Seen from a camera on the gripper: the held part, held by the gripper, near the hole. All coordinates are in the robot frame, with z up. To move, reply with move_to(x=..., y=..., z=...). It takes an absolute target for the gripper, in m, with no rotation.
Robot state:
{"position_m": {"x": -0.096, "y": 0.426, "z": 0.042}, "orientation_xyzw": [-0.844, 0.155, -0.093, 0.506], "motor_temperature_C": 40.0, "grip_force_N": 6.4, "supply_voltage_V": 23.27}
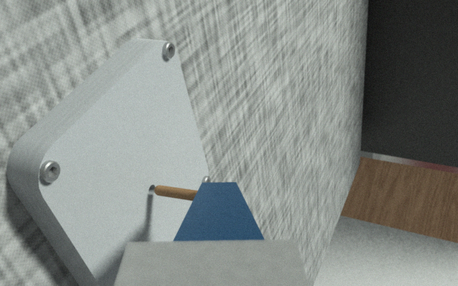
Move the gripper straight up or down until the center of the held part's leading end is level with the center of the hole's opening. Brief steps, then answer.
Now at {"x": -0.096, "y": 0.426, "z": 0.042}
Move by {"x": 0.000, "y": 0.000, "z": -0.002}
x: -0.096 + 0.000 = -0.096
y: 0.426 + 0.000 = 0.426
z: 0.042 - 0.002 = 0.040
Answer: move_to(x=-0.096, y=0.426, z=0.040)
